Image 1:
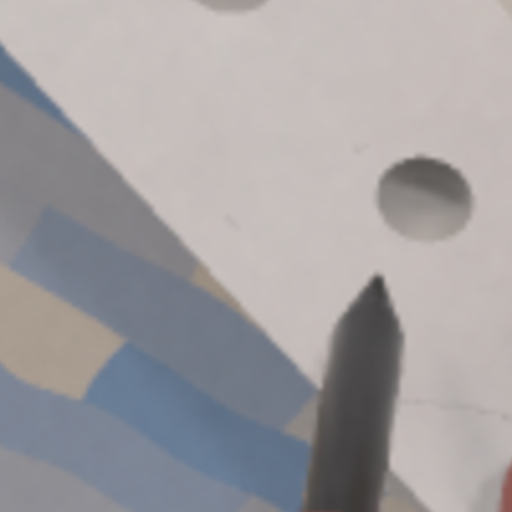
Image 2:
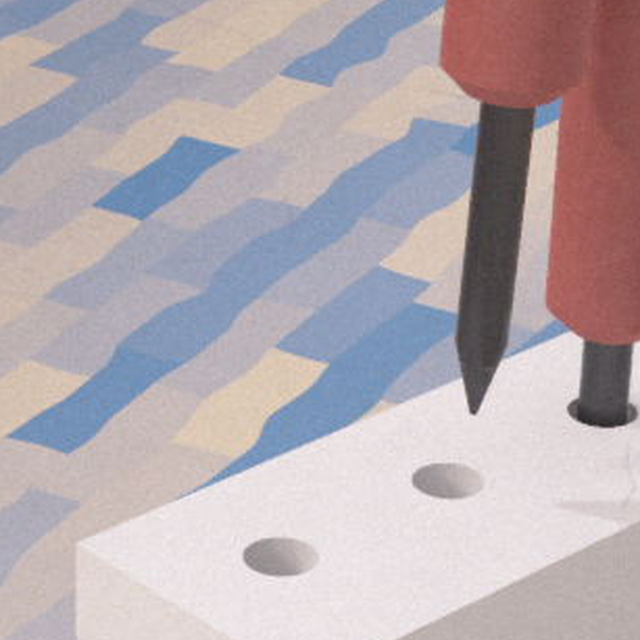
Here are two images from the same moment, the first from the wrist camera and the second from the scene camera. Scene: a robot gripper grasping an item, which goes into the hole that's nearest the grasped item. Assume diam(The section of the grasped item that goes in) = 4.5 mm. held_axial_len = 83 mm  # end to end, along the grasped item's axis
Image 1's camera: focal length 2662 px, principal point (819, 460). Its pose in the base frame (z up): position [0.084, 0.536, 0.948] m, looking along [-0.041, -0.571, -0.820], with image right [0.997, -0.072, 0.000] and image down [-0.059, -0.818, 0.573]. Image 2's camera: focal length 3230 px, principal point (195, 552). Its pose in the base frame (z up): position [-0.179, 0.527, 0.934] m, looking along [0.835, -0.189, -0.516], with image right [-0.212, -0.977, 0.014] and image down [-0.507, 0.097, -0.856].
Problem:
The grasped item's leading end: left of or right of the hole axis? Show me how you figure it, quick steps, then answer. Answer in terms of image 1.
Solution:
Leading end at (377, 278), hole at (424, 200)
Gap along the axis ≈ 7.7 mm
Pushed straight in, it lands at (393, 217)
Its miss has a component of 26.0 px left
Scale that way ≈ 15.47 px/mm
Offset = 26.0 / 15.47 = 1.7 mm
Answer: left
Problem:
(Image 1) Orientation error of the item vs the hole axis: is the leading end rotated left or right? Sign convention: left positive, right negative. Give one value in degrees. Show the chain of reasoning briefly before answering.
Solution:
Leading end at (377, 278)
20 mm back along its center line: (347, 473)
If it were straight, that would be at (330, 458)
The difference has a component of 20.1 px right
At about 17.71 px/mm, that's 20.1 / 17.71 = 1.1 mm
Its tail end leans asin(1.1 / 20) = 3° that way, so its leading end points left
Answer: 3
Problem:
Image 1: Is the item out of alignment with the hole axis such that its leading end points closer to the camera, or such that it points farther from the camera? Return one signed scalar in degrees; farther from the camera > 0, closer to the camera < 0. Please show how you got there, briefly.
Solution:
Leading end at (377, 278)
20 mm back along its center line: (347, 473)
If it were straight, that would be at (330, 458)
The difference has a component of 10.7 px farther from the camera
At about 14.07 px/mm, that's 10.7 / 14.07 = 0.8 mm
Its tail end leans asin(0.8 / 20) = 2° that way, so its leading end points closer to the camera
Answer: -2
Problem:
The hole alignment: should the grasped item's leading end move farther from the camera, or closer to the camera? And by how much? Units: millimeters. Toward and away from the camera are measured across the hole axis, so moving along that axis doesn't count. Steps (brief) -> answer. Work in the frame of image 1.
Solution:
Image 1: leading end at (377, 278), hole at (424, 200)
Image 2: leading end at (473, 413), hole at (448, 480)
Let g be the gap along the axis, d the offset away from image 1's camera, and s the offset to the right in image 1
s ≈ -1.7 mm
In image 1 it looks 5.5 mm out along the axis: 0.51 g + 0.86 d + 0.01 s = 5.5
In image 2 it looks 5.8 mm out along the axis: 0.87 g - 0.03 d + 0.49 s = 5.8
Solving: g = 7.7 mm, d = 1.9 mm
Answer: 1.9 mm closer
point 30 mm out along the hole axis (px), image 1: (360, 462)
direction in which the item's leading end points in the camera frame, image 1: [-0.04, -0.61, 0.79]
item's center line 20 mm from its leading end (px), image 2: (498, 194)
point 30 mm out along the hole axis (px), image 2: (468, 163)
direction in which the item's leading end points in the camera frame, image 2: [-0.06, 0.88, 0.47]
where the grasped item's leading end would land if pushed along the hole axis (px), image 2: (467, 492)
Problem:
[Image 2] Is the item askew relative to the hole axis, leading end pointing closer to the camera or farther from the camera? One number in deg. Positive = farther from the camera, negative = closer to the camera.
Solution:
-3
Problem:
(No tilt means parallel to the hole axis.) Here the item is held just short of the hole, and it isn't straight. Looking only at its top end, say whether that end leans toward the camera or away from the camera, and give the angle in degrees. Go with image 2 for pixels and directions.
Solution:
Away from the camera, 3°
